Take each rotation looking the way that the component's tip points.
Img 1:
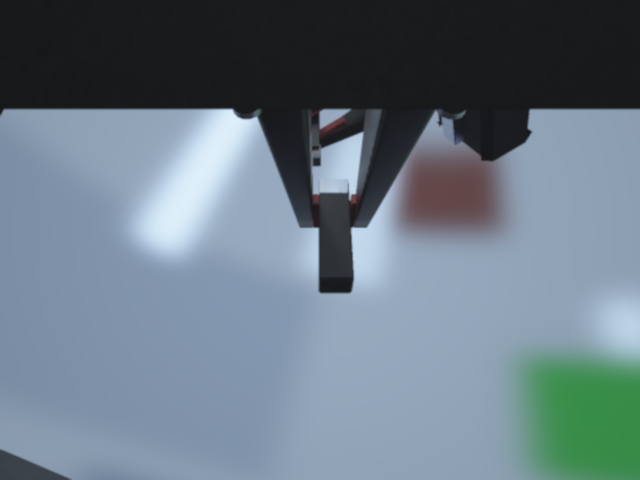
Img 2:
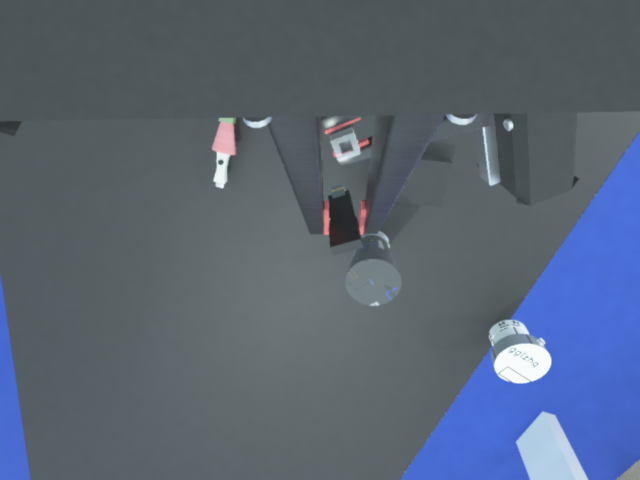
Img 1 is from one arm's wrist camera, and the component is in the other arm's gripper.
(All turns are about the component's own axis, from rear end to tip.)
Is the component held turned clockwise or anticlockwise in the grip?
Anticlockwise
